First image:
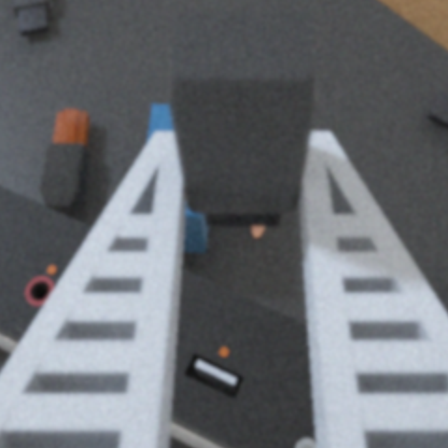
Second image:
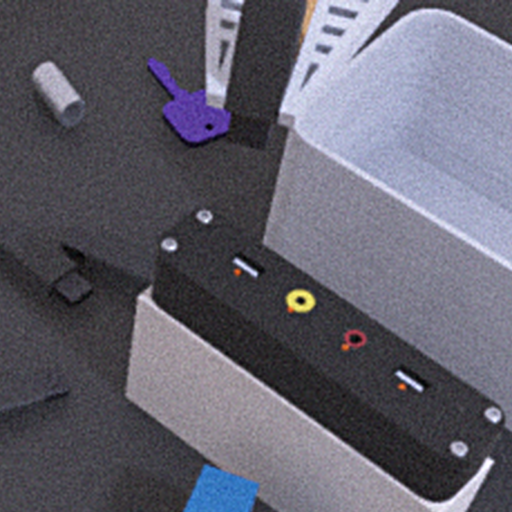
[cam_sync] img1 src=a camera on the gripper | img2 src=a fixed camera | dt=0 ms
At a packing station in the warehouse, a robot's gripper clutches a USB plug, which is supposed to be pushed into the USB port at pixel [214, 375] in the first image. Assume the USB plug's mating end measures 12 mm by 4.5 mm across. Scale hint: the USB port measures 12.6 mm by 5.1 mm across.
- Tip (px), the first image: (242, 213)
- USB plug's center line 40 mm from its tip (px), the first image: (242, 90)
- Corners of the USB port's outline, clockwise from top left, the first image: (193, 352), (244, 376), (235, 400), (183, 374)
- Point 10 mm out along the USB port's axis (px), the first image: (212, 368)
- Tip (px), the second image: (247, 141)
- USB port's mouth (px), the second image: (247, 264)
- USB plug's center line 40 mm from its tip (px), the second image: (271, 19)
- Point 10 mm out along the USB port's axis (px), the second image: (252, 242)
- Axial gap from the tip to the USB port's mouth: 61.8 mm
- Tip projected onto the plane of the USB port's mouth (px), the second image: (216, 290)
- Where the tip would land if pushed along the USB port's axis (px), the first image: (242, 306)
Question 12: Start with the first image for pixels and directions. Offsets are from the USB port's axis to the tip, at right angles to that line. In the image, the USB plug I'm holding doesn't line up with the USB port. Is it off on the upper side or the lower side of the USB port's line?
upper
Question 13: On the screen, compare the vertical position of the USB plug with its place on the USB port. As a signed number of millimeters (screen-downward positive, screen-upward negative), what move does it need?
+15.0 mm
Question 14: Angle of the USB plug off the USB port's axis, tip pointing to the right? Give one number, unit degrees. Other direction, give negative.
0.0
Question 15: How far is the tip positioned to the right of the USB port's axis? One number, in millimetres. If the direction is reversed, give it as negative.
+6.4
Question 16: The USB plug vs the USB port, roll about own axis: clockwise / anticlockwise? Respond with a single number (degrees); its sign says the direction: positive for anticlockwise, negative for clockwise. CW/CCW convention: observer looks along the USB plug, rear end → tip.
+23.7
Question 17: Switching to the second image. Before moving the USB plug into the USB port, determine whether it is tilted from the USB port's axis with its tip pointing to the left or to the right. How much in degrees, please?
0.0°
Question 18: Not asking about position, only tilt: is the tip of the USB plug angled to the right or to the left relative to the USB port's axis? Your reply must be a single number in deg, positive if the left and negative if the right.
0.0
